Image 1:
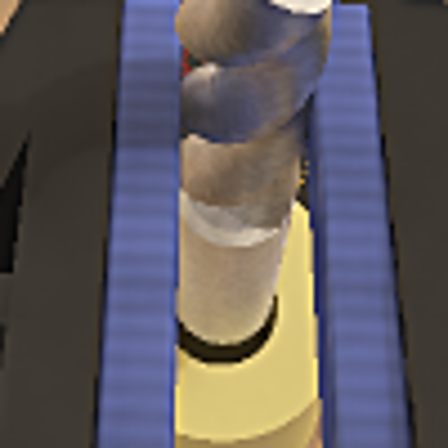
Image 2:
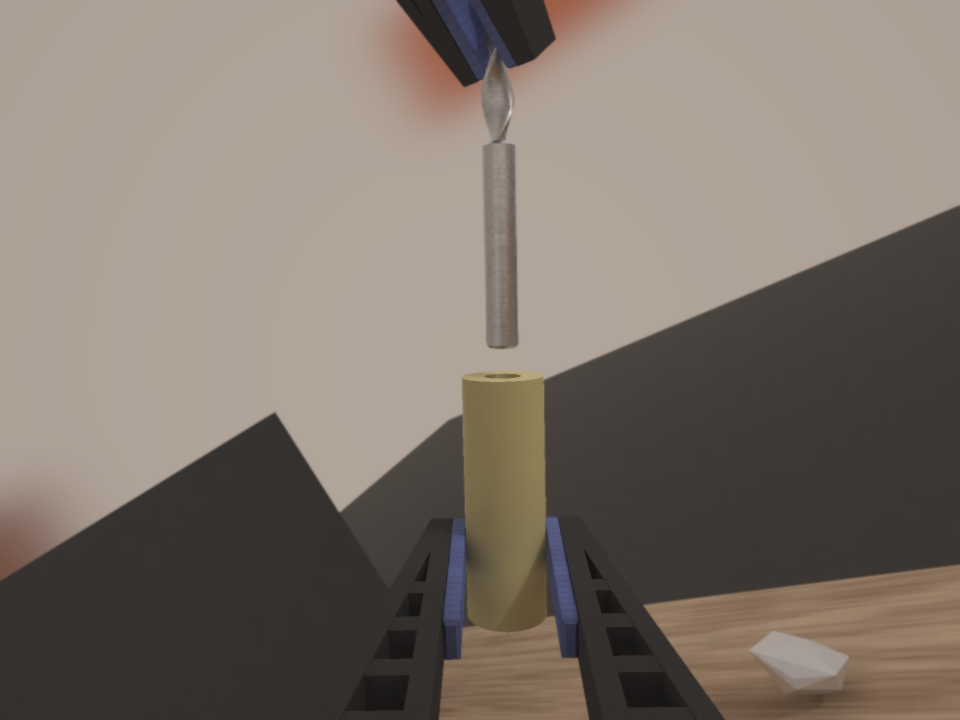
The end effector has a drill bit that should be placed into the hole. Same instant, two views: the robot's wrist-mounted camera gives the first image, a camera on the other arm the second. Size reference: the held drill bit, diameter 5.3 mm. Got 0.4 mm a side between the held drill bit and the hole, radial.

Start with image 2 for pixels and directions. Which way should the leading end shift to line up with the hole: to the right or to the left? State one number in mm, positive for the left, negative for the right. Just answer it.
0

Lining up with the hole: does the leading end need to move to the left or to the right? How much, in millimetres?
0 mm

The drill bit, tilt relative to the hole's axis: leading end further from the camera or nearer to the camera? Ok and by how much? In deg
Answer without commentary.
0°

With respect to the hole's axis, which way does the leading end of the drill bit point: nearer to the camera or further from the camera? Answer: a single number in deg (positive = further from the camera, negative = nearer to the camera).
0
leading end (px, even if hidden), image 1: (222, 291)
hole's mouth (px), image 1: (220, 305)
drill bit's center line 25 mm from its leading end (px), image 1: (231, 210)
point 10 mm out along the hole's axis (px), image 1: (222, 277)
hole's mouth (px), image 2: (502, 376)
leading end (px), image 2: (502, 347)
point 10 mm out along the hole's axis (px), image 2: (501, 315)
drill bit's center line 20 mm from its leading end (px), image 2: (500, 223)
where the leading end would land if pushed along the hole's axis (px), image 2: (502, 376)
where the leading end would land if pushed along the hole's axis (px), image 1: (221, 304)

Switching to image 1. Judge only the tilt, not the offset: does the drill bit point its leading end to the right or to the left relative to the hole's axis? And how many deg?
0°

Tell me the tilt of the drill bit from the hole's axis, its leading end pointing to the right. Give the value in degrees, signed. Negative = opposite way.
0
